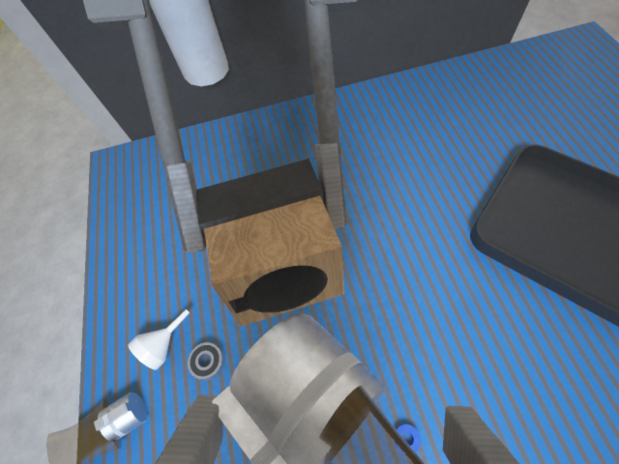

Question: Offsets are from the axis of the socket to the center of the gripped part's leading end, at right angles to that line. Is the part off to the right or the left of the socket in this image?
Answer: The left
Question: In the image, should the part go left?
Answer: No
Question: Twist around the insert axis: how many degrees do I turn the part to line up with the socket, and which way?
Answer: 8°, counterclockwise
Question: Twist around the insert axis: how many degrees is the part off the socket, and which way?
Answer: 8°, clockwise
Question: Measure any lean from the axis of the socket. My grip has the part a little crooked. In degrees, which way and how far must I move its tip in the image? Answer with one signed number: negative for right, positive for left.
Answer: -28°
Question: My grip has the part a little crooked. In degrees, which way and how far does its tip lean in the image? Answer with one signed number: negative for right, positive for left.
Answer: 28°
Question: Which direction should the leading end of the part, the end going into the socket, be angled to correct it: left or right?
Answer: right
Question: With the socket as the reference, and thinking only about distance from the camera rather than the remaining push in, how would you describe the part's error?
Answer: Closer to the camera than the target
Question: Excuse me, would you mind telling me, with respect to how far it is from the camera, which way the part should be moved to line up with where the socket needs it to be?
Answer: Farther from the camera
